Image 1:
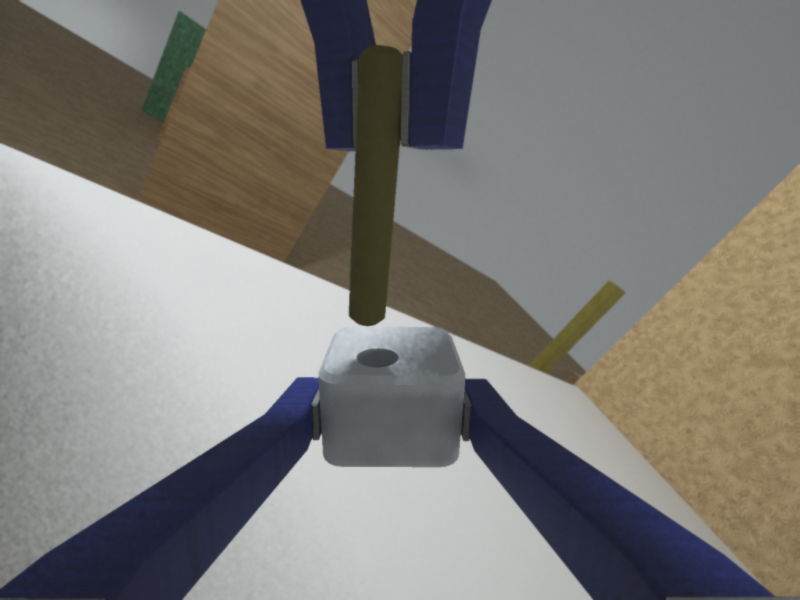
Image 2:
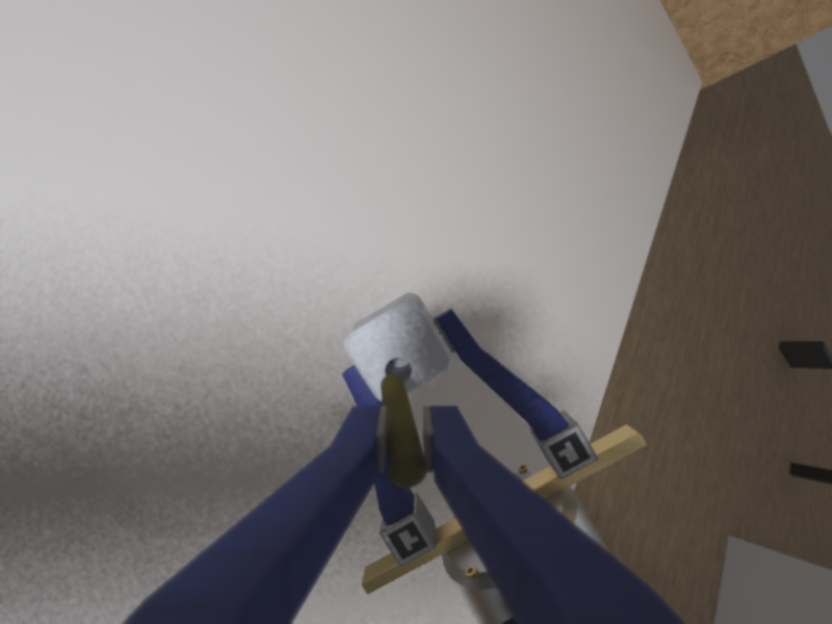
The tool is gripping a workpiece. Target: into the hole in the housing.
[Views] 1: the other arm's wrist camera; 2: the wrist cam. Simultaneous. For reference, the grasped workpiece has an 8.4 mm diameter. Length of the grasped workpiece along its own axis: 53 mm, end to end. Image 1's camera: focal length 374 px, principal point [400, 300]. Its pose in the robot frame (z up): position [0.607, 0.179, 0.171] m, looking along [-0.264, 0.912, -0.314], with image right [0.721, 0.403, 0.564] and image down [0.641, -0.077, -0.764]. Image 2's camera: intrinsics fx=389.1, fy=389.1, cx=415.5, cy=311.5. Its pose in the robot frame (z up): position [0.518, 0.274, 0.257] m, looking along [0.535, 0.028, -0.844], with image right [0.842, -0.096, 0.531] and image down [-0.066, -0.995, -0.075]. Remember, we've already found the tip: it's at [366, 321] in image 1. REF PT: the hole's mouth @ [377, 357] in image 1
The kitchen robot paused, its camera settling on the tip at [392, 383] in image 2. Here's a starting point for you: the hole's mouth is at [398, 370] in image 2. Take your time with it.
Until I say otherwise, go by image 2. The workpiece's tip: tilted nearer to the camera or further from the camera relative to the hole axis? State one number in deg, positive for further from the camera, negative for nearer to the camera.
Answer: -1
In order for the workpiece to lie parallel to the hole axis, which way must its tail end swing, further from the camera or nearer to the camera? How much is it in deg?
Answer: 1° nearer
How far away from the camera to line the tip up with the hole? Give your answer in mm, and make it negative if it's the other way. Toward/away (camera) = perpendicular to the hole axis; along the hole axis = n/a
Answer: -1.7
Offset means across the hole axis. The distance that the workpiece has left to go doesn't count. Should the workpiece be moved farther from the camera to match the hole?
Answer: No
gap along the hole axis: 9.4 mm
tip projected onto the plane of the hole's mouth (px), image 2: [393, 374]
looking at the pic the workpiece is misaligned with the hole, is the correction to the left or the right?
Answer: to the right
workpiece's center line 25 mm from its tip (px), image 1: [373, 210]
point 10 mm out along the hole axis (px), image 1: [377, 317]
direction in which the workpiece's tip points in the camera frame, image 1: [-0.09, 0.92, 0.38]
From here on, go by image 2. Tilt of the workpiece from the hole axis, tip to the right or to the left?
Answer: left
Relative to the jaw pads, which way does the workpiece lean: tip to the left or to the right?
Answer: left
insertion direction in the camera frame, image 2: [-0.03, -0.17, 0.99]
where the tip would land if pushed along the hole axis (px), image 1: [366, 357]
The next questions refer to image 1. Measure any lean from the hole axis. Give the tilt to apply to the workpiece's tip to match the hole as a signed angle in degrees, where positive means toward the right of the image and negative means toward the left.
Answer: +4°
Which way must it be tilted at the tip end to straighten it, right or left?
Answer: right
